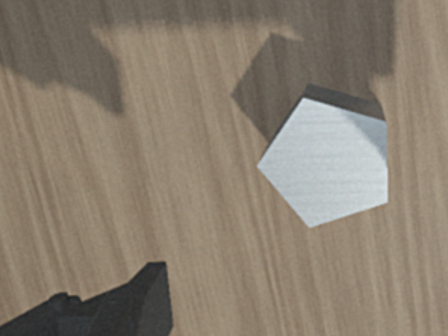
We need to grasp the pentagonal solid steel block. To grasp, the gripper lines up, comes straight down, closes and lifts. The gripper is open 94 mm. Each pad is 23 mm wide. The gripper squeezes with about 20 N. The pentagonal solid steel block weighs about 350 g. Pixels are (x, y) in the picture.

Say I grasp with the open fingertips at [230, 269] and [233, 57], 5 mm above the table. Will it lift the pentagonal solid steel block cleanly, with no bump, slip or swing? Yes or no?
No
